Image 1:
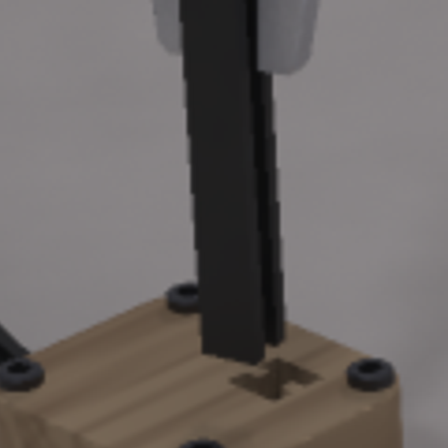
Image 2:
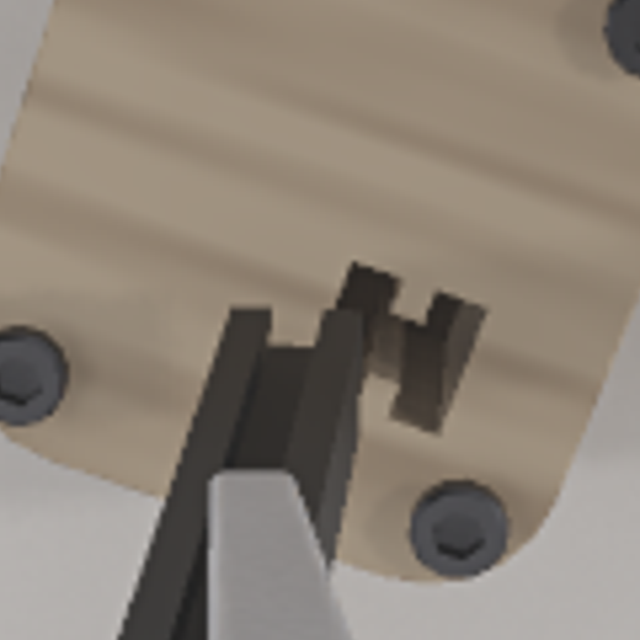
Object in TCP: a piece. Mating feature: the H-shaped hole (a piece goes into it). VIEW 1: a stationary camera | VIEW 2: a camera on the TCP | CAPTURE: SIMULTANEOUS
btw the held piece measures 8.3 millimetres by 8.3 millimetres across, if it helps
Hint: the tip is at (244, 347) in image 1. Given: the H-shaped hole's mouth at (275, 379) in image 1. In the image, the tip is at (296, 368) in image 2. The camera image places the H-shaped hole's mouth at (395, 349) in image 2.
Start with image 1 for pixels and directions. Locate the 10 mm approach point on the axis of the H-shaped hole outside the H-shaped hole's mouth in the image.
(270, 313)

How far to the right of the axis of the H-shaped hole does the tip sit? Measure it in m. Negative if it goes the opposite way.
-0.0038

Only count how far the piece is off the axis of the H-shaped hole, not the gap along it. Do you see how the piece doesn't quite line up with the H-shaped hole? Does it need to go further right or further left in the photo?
It needs to go further right.

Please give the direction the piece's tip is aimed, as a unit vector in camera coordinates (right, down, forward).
[-0.02, 0.83, 0.56]

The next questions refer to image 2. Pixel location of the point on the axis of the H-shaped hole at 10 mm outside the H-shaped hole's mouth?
(389, 398)

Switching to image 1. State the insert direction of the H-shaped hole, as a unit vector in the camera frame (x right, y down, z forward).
[0.00, 0.85, 0.53]

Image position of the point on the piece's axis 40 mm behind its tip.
(228, 75)

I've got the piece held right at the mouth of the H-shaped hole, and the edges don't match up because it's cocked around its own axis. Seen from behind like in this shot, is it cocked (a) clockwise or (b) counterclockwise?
b

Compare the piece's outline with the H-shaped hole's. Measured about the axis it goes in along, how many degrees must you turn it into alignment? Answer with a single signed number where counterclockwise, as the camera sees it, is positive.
-18 degrees

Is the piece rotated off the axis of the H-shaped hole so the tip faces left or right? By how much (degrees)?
Left, 1°

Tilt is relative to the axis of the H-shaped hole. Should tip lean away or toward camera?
toward

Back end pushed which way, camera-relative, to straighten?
Away from the camera.

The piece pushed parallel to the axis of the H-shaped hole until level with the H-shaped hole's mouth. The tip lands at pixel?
(248, 397)

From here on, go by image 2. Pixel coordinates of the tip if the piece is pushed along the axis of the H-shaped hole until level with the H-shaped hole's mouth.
(304, 333)

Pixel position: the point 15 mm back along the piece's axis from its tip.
(273, 455)

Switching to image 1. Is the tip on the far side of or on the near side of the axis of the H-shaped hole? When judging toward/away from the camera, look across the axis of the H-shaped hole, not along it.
Near side

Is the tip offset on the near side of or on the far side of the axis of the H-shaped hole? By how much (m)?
Near side, 0.0048 m

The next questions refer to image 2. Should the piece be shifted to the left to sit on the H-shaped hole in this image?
No

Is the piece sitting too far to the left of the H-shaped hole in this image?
Yes
